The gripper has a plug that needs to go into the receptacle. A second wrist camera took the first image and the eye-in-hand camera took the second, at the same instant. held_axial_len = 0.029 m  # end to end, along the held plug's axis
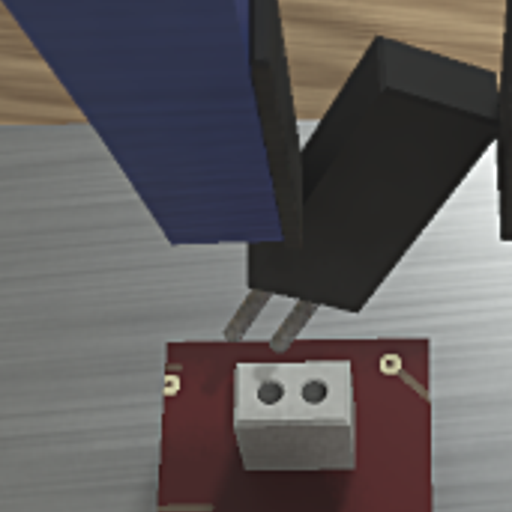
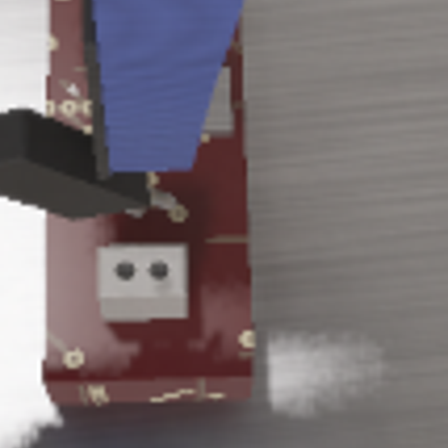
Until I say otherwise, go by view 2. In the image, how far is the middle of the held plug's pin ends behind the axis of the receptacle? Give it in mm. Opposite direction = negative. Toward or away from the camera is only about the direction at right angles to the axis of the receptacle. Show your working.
View 2: tip at (154, 206), receptacle at (142, 269)
View 1: tip at (255, 339), receptacle at (291, 391)
Let g be the gap along the axis, d the offset away from view 2's camera, and s the offset to the right in view 2
s ≈ 1.6 mm
In view 2 it looks 6.0 mm out along the axis: 0.3 g + 0.95 d - 0.02 s = 6.0
In view 1 it looks 4.1 mm out along the axis: 0.45 g - 0.89 d + 0.11 s = 4.1
Solving: g = 13.1 mm, d = 2.2 mm
Answer: +2.2

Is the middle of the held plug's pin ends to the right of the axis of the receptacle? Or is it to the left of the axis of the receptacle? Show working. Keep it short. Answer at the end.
Tip at (154, 206), receptacle at (142, 269)
Gap along the axis ≈ 13.1 mm
Pushed straight in, it lands at (156, 248)
Its miss has a component of 15.6 px to the right
Scale that way ≈ 9.57 px/mm
Offset = 15.6 / 9.57 = 1.6 mm
Answer: right

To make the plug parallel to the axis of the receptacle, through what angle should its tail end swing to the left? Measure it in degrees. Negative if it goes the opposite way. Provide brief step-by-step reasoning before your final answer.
Tip at (154, 206)
20 mm back along its center line: (42, 164)
If it were straight, that would be at (150, 125)
The difference has a component of 111.1 px to the left
At about 11.92 px/mm, that's 111.1 / 11.92 = 9.3 mm
Its tail end leans asin(9.3 / 20) = 28° that way, so its tip points to the right
Answer: -28

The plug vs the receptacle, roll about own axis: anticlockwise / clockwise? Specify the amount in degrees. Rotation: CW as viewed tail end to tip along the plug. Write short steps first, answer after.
Across its tip, its midline runs from (154, 199) to (155, 212)
Matched to the receptacle, that would run from (154, 199) to (154, 212)
So it's rolled about 1° anticlockwise
Answer: 1 degree anticlockwise

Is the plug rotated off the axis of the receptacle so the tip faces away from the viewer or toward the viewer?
away

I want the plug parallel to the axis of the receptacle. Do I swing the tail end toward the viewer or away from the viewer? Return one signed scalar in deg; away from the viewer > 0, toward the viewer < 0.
+6
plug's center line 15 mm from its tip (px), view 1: (343, 217)
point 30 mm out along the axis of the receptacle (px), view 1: (253, 181)
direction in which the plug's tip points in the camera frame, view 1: [-0.45, 0.48, 0.75]
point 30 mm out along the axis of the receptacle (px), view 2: (133, 163)
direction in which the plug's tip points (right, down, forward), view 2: [0.39, 0.20, 0.90]
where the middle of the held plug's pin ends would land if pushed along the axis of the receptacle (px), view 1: (271, 417)

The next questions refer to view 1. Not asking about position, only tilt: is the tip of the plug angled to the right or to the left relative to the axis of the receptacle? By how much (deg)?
28 degrees left

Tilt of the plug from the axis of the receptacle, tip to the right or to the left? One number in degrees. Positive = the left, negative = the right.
+28

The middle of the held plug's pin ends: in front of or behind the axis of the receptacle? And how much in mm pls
1.9 mm in front

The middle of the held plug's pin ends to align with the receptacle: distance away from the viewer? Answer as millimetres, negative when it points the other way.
+1.9
